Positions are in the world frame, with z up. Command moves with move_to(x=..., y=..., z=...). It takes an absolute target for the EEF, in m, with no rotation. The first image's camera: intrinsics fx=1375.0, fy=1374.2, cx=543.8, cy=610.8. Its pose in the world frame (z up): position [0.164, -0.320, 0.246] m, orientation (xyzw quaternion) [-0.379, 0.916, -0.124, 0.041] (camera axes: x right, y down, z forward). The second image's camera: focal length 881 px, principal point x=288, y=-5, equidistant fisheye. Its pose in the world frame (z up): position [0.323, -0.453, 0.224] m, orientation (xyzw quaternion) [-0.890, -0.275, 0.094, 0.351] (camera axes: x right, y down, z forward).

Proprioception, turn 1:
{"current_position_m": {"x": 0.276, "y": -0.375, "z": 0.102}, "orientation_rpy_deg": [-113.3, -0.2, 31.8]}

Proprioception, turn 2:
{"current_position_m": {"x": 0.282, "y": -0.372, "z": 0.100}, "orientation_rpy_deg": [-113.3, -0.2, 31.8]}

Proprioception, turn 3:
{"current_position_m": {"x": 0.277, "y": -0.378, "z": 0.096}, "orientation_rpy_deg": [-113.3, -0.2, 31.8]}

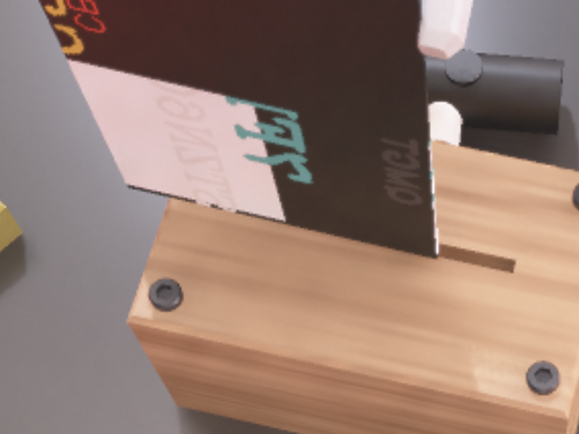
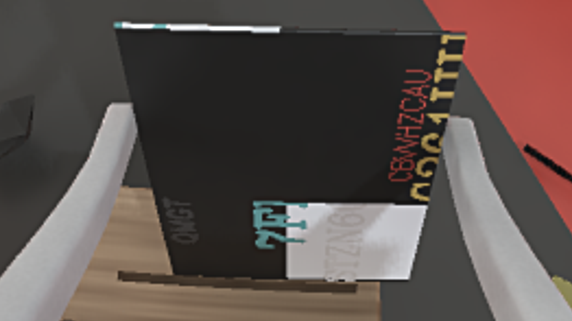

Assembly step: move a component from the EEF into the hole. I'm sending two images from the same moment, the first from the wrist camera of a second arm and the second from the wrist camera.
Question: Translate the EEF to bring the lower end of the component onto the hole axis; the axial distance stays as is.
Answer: move_to(x=0.267, y=-0.386, z=0.096)
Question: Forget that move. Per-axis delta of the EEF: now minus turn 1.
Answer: {"x": 0.001, "y": -0.003, "z": -0.006}
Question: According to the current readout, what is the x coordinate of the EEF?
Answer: 0.277
